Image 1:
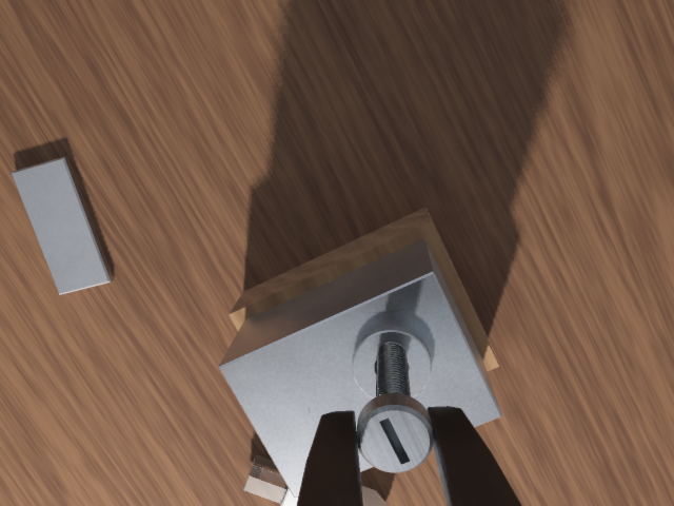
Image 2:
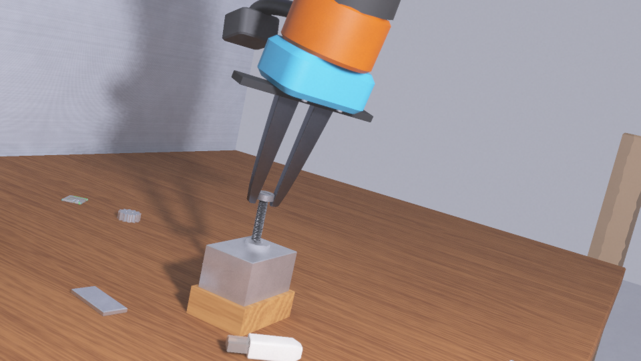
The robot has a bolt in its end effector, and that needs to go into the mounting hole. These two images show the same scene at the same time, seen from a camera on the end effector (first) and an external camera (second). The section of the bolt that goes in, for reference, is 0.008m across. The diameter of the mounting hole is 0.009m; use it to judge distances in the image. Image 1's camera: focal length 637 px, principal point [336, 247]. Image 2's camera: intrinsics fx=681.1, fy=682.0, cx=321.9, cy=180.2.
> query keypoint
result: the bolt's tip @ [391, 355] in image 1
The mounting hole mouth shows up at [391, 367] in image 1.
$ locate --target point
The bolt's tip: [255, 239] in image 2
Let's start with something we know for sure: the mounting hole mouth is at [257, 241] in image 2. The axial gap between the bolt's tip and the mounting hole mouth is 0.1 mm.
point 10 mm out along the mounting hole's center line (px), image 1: [392, 385]
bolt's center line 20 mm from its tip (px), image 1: [393, 392]
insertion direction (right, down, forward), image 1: [0.07, -0.26, 0.96]
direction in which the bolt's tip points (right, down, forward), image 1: [0.07, -0.26, 0.96]
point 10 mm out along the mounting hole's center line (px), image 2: [260, 229]
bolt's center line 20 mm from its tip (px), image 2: [260, 216]
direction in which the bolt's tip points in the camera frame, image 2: [-0.21, 0.96, 0.17]
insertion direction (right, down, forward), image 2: [-0.21, 0.96, 0.17]
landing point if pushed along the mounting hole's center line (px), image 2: [255, 240]
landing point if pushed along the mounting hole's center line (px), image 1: [391, 354]
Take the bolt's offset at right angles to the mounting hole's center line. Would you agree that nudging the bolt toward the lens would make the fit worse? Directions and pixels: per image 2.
No
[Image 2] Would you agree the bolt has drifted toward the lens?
No
